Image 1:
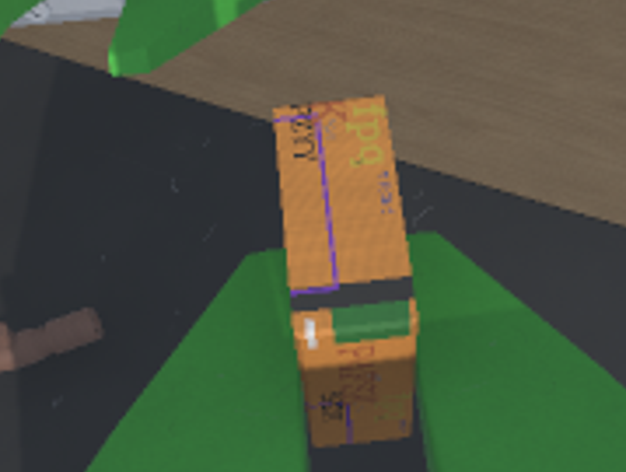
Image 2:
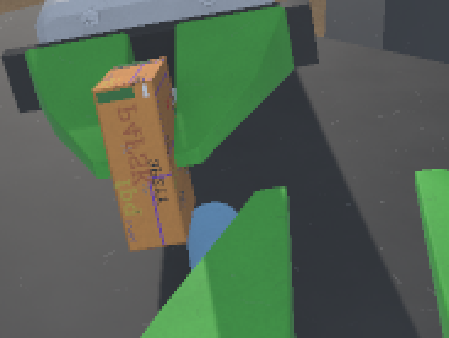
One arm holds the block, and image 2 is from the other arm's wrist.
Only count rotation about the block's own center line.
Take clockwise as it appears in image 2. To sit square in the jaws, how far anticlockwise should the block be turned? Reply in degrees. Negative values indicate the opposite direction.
0
